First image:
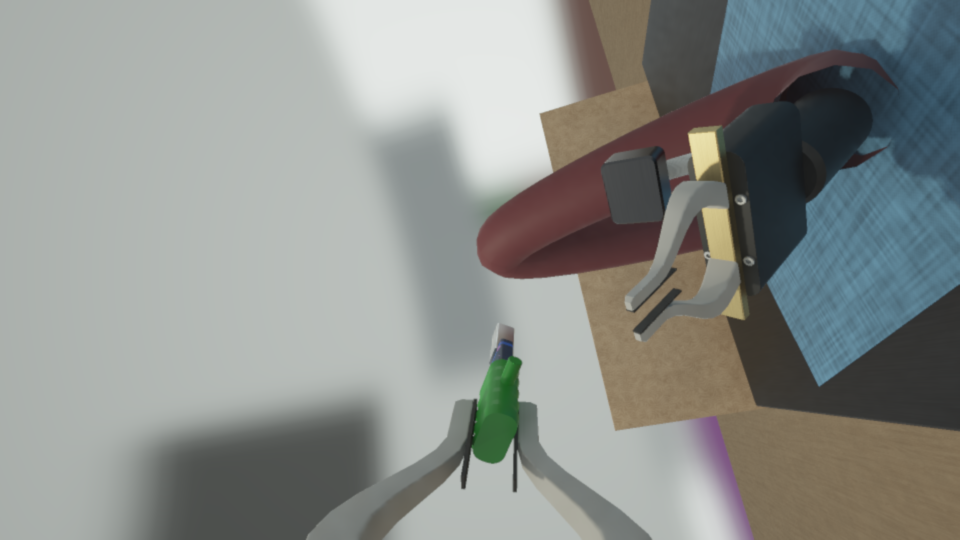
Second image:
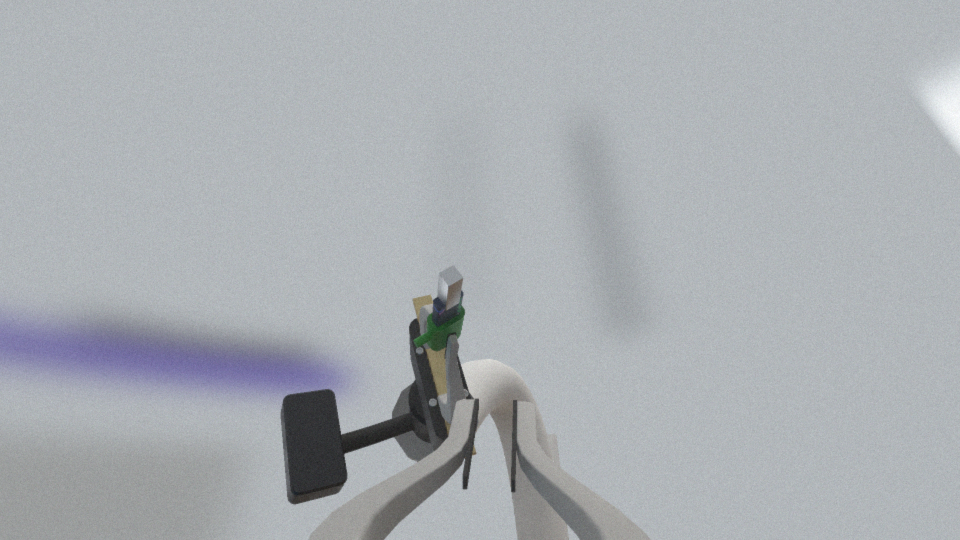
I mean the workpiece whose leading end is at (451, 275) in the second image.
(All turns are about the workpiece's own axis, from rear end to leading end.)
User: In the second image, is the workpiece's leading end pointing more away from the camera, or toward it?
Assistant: toward

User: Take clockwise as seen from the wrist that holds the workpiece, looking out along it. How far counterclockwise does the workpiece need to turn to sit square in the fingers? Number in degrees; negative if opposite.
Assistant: +19

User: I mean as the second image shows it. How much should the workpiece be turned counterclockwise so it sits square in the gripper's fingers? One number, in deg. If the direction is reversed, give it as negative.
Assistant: -19

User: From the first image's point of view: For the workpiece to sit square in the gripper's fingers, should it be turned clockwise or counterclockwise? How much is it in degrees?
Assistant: counterclockwise, 19°

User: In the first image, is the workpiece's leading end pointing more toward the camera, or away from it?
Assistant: away
